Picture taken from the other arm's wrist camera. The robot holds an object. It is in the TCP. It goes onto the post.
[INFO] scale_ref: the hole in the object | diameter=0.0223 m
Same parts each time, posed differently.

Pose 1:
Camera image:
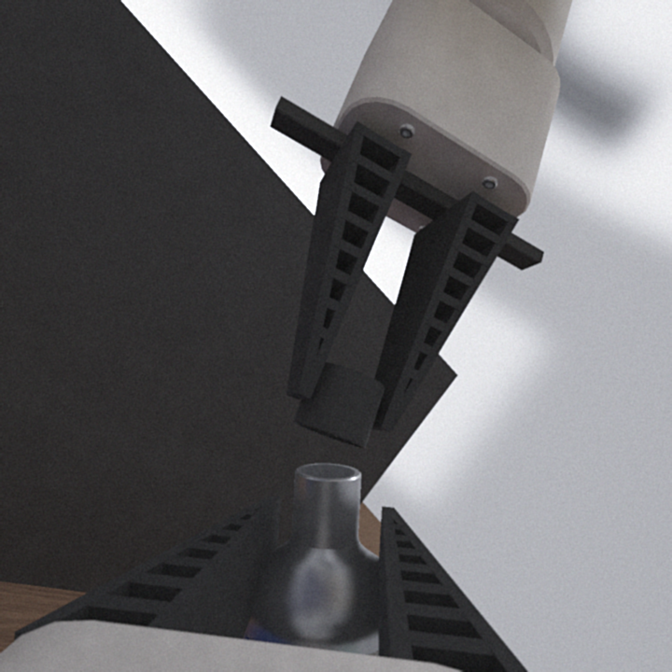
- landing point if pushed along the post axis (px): [326, 469]

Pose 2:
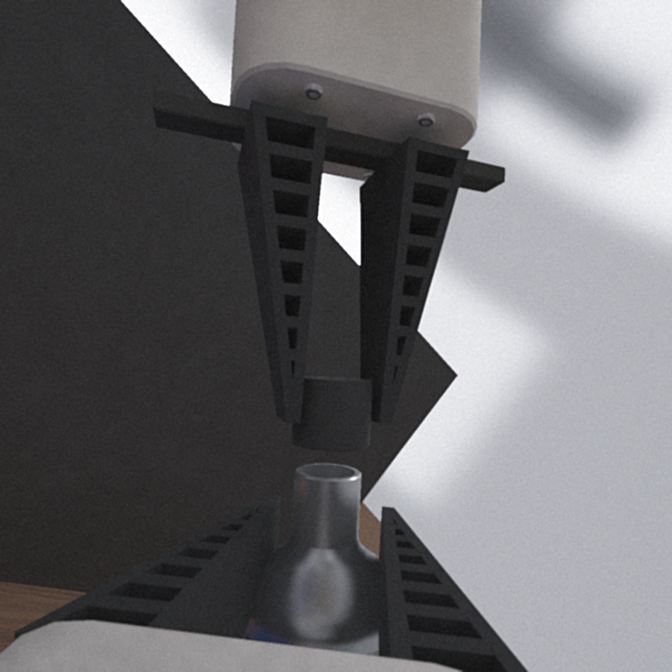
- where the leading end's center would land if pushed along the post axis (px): [328, 470]

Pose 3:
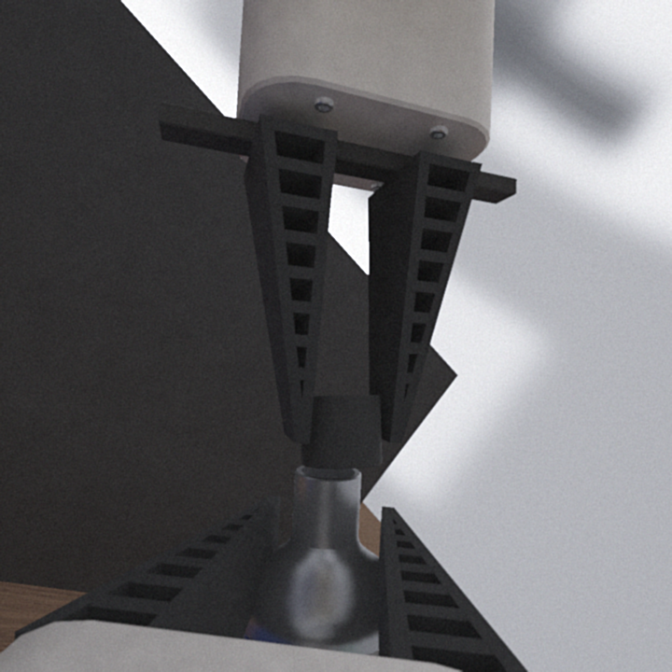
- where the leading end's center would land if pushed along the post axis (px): [341, 474]

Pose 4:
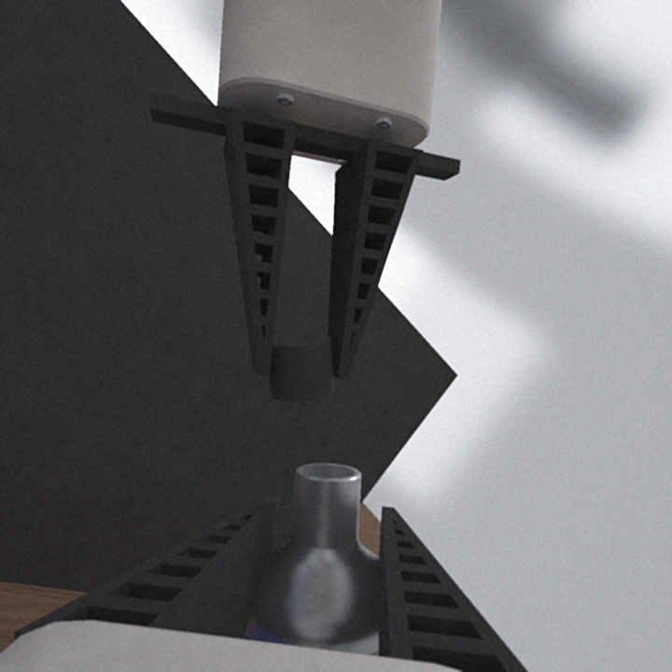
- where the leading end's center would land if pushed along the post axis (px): [299, 448]

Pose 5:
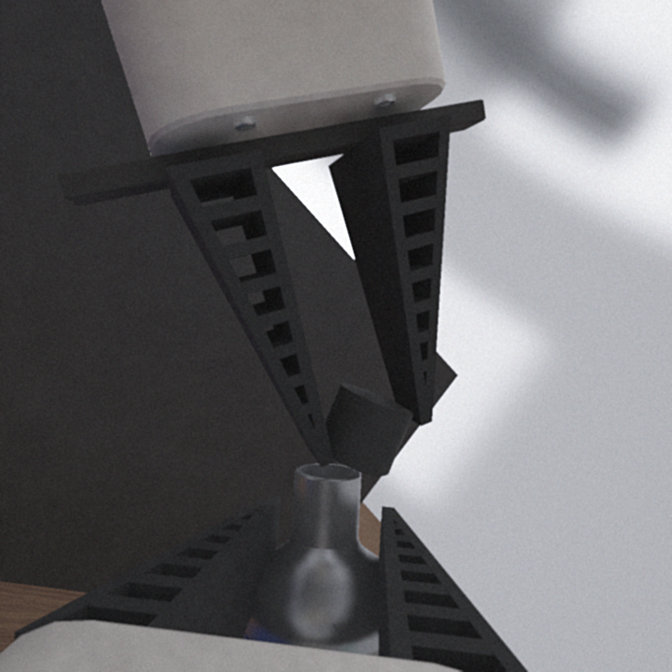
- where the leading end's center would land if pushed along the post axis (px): [352, 470]

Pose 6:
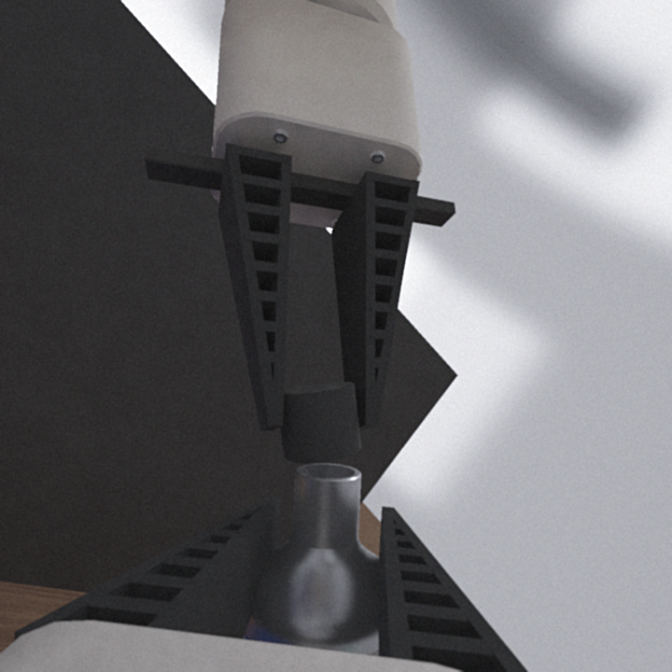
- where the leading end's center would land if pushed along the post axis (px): [321, 469]

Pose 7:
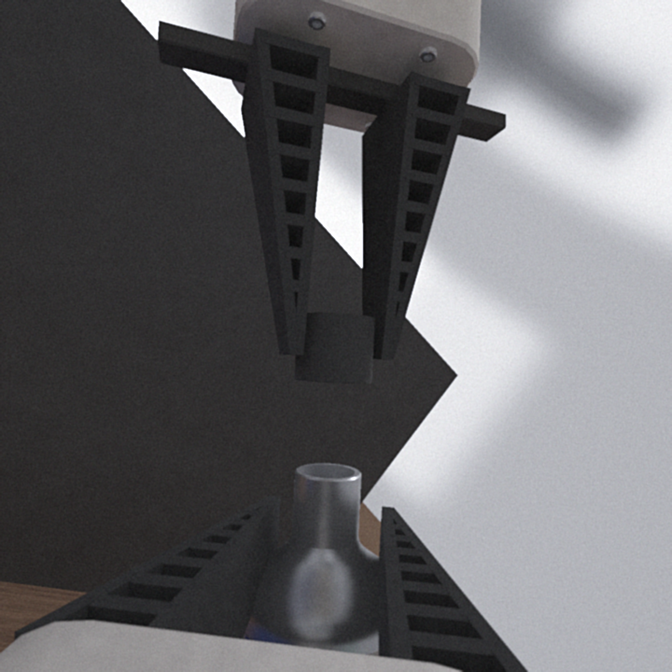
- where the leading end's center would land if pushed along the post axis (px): [328, 471]

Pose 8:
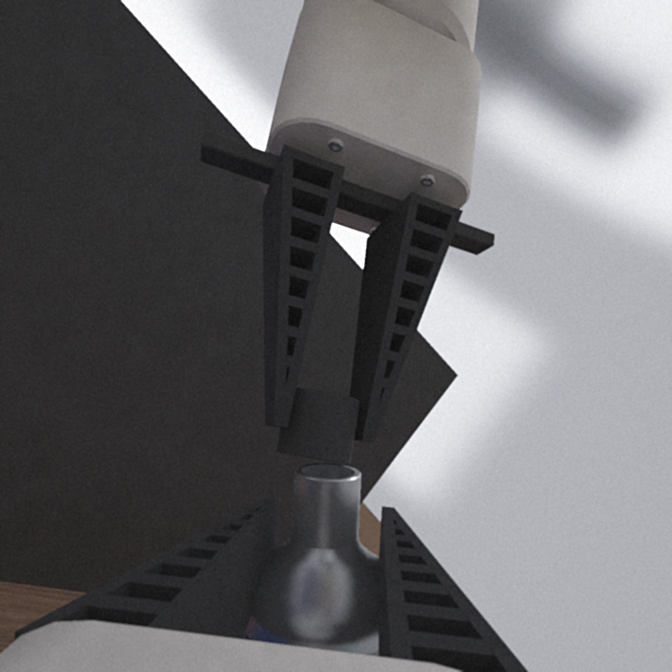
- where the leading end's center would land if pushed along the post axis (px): [312, 466]
